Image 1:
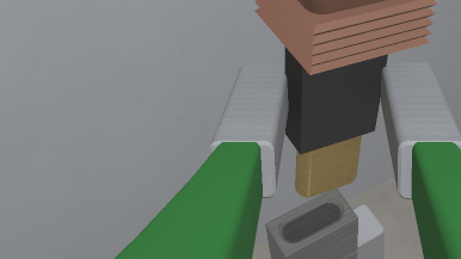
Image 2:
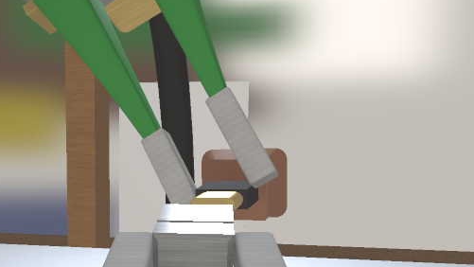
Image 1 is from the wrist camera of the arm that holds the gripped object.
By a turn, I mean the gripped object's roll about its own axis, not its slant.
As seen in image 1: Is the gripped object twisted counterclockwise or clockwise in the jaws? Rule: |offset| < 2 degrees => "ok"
counterclockwise

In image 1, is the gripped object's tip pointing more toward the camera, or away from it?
away

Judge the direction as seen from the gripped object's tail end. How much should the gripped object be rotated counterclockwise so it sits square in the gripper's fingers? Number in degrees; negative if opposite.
-29

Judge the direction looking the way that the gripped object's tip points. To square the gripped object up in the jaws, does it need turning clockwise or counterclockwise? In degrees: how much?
clockwise, 29 degrees
